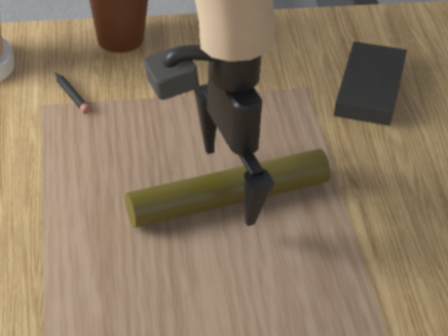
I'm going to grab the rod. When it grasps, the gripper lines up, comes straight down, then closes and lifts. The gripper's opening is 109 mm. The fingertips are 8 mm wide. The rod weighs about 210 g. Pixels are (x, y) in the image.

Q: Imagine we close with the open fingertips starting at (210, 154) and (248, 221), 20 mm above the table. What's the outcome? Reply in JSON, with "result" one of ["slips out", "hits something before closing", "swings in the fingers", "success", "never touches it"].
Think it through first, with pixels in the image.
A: Way in: clear.
The fingers overlap it by 17 mm from their tips.
Width at the pads: 36 mm
Once gripped, the pads press on it about 5° from head-on.
Weight: about 210 g
Center of mass: (228, 187), 1 mm horizontally from the middle of where it's gripped
The pads can hold that.
Answer: {"result": "success"}
